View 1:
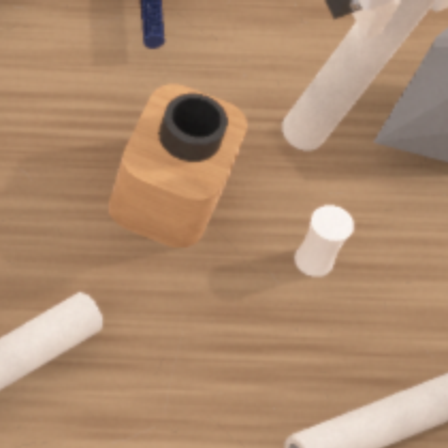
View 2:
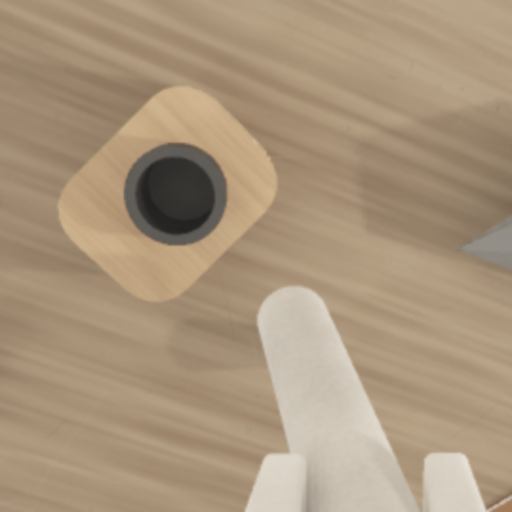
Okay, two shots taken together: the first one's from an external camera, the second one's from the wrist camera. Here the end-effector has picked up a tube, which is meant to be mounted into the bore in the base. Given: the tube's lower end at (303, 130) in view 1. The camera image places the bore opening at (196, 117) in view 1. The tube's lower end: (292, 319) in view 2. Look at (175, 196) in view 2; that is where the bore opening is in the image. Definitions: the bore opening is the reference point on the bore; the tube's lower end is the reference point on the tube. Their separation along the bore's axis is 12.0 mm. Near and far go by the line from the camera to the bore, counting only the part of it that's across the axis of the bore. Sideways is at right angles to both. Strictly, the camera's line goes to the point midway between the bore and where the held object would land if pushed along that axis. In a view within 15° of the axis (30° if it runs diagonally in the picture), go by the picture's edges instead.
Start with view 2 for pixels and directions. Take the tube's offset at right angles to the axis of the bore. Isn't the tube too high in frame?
No
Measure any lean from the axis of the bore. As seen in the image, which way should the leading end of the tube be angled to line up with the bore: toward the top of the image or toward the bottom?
bottom
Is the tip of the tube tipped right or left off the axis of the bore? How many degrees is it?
left, 5°
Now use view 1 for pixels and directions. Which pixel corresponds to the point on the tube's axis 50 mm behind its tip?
(373, 39)
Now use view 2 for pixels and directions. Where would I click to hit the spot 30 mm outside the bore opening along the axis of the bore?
(162, 213)
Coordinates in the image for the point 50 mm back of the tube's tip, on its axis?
(336, 441)
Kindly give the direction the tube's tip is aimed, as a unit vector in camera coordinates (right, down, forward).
[-0.21, -0.38, 0.90]
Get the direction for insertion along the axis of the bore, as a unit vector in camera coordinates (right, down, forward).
[-0.13, -0.24, 0.96]
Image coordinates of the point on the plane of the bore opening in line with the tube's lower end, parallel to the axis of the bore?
(289, 306)
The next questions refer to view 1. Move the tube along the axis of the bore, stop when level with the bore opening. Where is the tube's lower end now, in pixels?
(293, 154)
